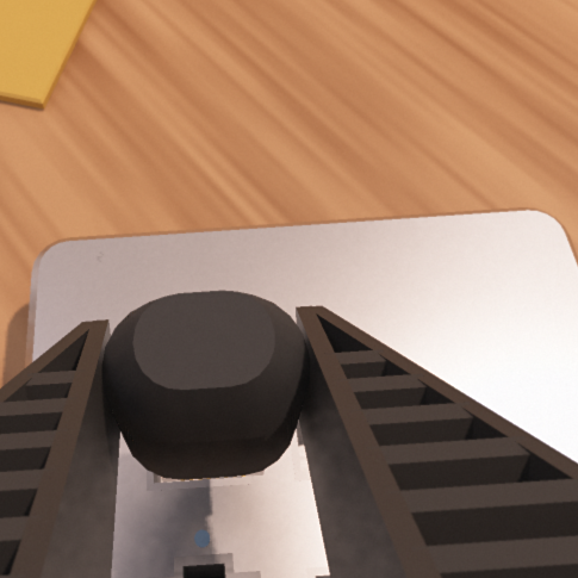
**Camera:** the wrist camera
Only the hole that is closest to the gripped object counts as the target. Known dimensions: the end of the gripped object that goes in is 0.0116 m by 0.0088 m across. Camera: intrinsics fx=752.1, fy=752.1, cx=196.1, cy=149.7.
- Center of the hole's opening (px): (197, 451)
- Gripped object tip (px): (211, 449)
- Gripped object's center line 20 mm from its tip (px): (207, 398)
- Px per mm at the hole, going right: 7.3
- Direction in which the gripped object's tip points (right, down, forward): [0.03, 0.57, 0.82]
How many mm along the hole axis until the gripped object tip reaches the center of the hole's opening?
Unclear from nearly end-on: roughly 13 to 25 mm. A side view would settle it.
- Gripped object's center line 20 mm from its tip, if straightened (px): (207, 398)
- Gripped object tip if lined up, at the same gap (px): (193, 422)
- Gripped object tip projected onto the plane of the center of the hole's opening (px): (213, 476)
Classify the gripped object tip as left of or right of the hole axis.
Right
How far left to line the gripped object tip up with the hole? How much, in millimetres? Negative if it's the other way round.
2.1
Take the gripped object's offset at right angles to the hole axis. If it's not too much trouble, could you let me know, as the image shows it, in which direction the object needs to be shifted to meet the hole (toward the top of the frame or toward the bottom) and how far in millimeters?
Toward the top of the frame, 3.1 mm
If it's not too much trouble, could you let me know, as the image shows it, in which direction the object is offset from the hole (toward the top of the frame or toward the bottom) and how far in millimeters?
Toward the bottom of the frame, 3.1 mm
